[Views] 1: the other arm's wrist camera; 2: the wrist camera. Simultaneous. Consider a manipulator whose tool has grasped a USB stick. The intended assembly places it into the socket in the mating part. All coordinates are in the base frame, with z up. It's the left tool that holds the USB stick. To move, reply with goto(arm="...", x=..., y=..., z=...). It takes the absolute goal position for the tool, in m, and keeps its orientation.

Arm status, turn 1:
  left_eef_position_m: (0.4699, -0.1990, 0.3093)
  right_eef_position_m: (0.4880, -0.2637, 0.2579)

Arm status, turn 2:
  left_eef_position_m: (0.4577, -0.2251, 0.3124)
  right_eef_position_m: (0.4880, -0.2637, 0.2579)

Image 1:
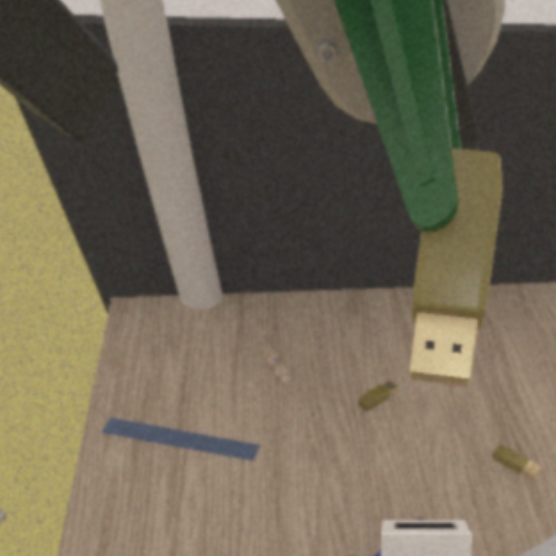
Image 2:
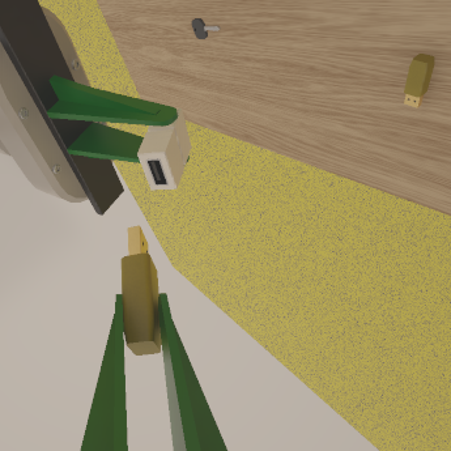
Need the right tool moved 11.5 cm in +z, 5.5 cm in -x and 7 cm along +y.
goto(arm="right", x=0.4330, y=-0.1937, z=0.3729)
